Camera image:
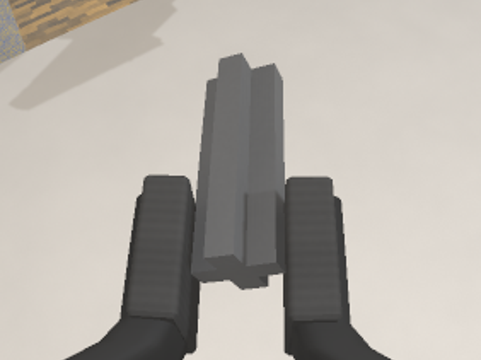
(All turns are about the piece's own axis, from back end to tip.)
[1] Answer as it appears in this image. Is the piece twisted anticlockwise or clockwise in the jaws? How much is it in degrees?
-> 20 degrees anticlockwise

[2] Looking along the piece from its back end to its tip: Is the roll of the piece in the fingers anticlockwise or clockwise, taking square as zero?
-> Anticlockwise

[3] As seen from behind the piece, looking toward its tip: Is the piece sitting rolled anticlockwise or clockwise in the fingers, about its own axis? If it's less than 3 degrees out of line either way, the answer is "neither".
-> Anticlockwise

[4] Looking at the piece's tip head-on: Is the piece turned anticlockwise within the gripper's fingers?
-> No
